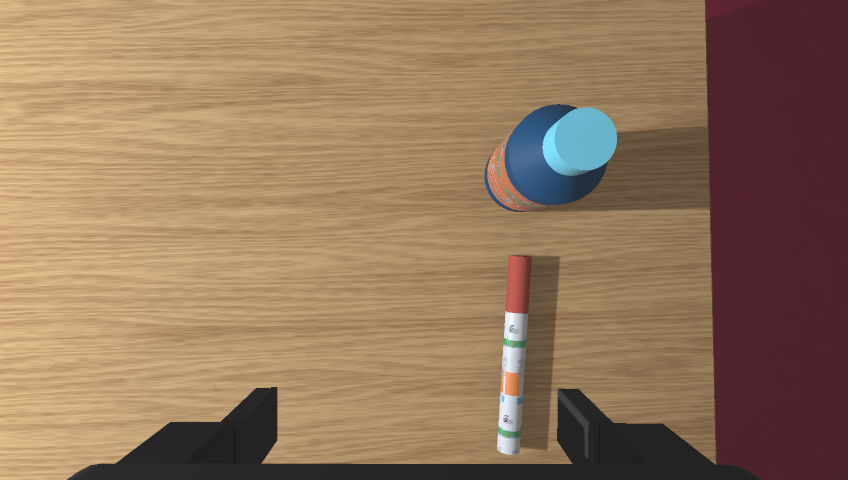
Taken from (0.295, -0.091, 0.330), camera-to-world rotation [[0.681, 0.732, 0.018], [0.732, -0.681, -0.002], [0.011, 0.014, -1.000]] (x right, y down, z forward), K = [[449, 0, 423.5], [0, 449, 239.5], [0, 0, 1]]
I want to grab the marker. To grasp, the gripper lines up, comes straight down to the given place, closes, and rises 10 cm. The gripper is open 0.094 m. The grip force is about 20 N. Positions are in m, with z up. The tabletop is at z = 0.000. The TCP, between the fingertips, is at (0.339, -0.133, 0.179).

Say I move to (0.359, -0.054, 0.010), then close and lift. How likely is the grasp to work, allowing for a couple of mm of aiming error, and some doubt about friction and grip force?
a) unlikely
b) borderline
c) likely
b

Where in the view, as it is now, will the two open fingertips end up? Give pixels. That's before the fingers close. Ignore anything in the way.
(452, 262) and (583, 263)

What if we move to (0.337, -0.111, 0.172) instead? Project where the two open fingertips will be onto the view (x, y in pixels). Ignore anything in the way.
(325, 356) and (592, 357)

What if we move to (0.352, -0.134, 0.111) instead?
(339, 377) and (531, 378)

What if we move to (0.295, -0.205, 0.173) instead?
(45, 455) and (316, 455)

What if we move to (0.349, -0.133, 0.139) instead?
(323, 391) and (543, 392)

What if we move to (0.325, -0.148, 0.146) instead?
(252, 380) and (481, 381)

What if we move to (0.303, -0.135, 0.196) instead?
(171, 351) and (487, 353)

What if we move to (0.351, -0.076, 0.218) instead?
(428, 354) and (803, 356)
